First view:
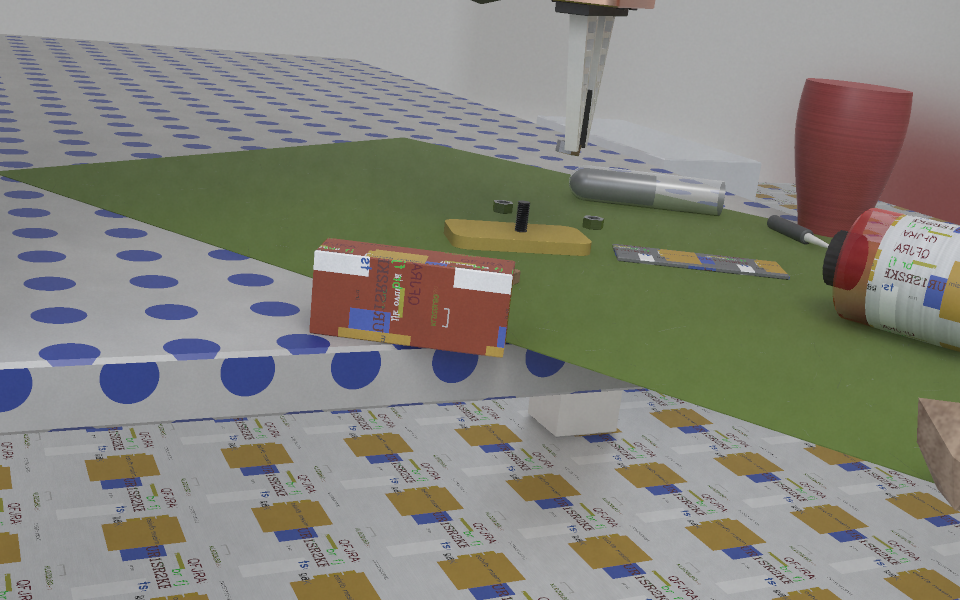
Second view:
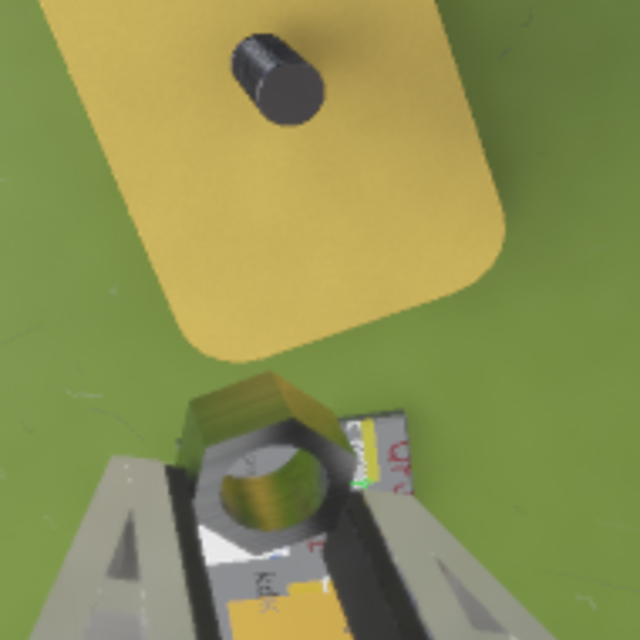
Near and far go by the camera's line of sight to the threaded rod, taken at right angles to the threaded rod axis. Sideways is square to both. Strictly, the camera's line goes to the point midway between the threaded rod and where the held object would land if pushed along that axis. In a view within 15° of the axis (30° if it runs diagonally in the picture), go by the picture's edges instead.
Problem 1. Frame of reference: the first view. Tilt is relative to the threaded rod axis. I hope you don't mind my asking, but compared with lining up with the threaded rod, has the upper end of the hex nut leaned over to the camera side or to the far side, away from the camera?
Far side
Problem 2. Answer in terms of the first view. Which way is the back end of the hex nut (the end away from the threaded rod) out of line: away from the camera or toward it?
Away from the camera
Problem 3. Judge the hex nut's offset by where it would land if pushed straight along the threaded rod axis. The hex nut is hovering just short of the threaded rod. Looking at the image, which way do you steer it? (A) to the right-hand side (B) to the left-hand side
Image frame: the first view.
B
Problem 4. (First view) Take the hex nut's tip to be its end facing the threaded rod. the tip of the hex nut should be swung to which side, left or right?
right
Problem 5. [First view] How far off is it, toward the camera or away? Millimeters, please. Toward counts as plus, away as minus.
+12.0 mm
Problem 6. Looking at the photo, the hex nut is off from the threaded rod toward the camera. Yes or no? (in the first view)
Yes
